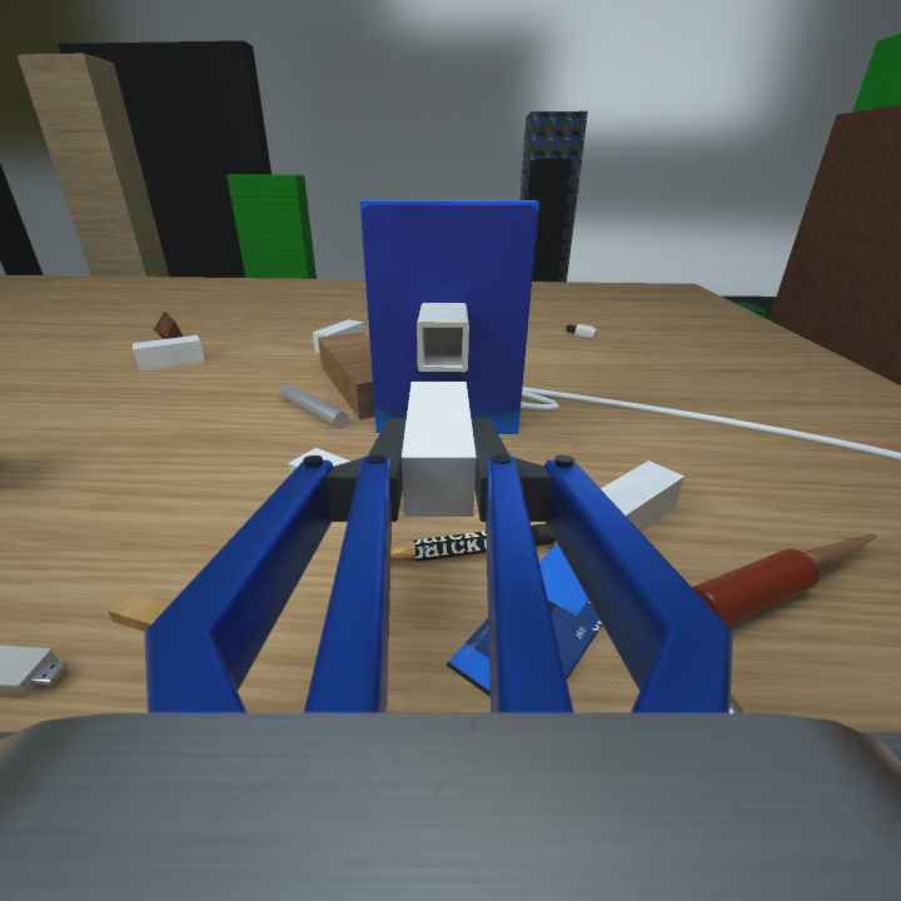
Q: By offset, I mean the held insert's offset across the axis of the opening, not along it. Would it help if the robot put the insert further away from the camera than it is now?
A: Yes
